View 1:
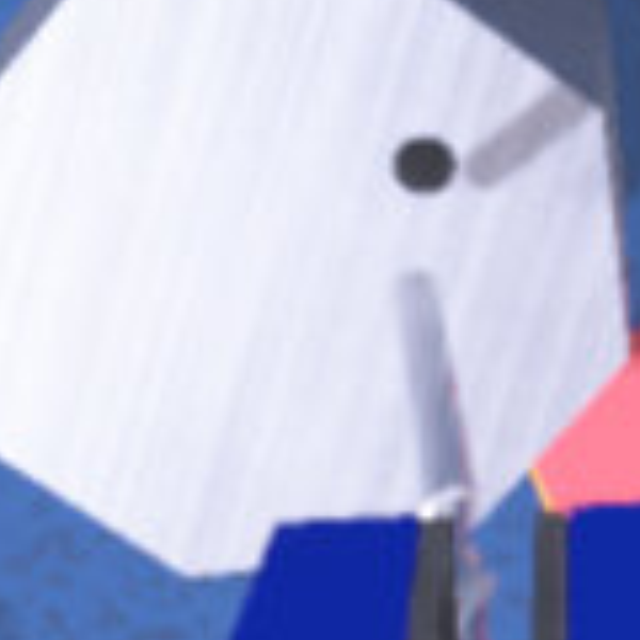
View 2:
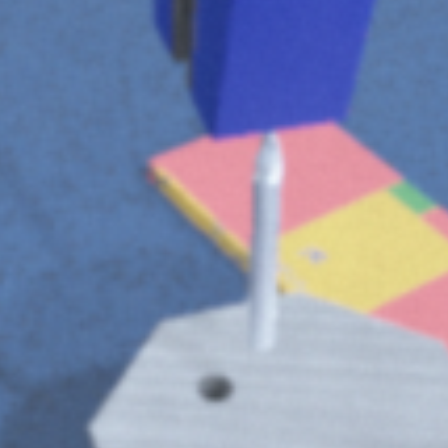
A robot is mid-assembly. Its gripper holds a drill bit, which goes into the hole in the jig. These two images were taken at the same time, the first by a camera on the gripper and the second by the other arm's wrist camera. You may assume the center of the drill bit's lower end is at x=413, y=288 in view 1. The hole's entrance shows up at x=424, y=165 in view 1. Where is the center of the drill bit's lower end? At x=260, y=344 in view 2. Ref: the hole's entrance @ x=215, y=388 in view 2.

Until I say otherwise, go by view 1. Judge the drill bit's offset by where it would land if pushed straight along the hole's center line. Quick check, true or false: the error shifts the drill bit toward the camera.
False
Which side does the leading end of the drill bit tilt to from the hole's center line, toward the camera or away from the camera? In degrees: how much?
Away, 2°
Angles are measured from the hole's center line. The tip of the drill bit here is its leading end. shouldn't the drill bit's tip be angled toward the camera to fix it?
yes
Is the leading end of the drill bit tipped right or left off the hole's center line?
Left
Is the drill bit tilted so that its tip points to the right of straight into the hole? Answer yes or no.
no
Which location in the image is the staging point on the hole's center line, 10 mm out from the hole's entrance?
x=412, y=244
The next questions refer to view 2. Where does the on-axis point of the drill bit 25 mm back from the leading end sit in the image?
x=267, y=161
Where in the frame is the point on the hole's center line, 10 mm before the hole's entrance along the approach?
x=220, y=332
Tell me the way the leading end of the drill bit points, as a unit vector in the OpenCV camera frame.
[0.04, 0.81, 0.58]
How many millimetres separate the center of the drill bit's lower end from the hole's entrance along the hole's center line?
7.1 mm
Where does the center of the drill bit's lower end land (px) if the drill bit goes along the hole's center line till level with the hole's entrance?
x=255, y=383
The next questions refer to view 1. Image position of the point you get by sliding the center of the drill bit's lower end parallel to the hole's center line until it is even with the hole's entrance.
x=422, y=231
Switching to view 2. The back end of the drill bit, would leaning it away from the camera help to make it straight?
No
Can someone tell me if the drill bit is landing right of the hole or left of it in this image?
It's landing right of it.
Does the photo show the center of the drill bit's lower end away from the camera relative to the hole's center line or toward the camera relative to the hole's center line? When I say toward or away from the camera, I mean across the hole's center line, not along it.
Away
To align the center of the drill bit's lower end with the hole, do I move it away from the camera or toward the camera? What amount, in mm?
Toward, 1.6 mm
